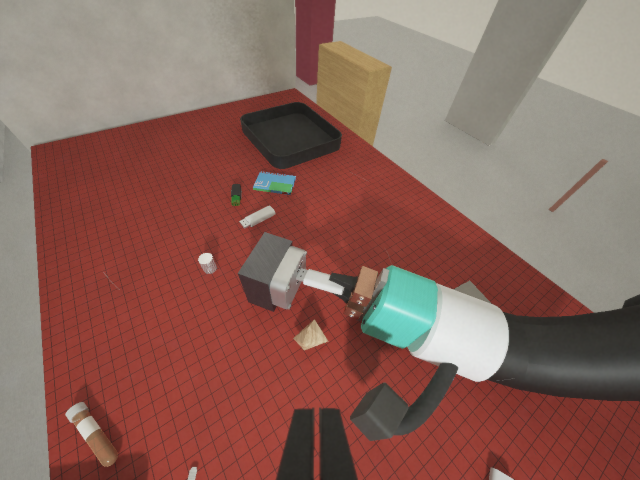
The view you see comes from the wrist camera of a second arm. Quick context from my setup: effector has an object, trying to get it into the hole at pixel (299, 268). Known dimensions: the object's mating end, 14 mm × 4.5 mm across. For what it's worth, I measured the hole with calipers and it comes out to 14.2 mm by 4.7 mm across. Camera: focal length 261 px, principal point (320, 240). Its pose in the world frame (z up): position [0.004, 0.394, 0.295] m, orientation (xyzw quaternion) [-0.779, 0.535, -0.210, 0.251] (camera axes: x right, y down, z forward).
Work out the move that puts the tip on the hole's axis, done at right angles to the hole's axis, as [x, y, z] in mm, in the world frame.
[3.4, 0.0, 7.1]
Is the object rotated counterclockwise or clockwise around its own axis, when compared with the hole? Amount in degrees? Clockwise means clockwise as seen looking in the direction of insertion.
Hard to tell from this view: probably between 16.0° clockwise and 20.0° counterclockwise. I'd look again from closer, or from another side.
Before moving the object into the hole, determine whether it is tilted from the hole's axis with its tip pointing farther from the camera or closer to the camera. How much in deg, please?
5.7° farther
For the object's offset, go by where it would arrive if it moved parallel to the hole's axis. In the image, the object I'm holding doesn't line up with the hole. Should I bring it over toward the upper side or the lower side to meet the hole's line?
upper
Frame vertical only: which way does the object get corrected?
Toward the top
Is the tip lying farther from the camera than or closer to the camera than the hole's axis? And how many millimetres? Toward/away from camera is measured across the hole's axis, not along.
Can't tell exactly from this view: somewhere between 2.0 mm closer and 19.0 mm farther. A closer look or another angle would help.
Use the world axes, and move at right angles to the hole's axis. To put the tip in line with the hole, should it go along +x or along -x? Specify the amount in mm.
3.4 mm +x
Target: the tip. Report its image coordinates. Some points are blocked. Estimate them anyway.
(298, 274)
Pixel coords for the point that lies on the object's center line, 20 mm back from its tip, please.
(315, 279)
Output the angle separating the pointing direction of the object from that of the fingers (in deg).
11.0
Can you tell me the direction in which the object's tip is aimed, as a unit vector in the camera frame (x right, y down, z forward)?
[-0.94, -0.23, 0.25]
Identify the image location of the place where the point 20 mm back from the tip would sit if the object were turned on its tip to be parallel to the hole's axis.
(315, 280)
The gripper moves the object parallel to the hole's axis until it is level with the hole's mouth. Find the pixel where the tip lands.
(298, 274)
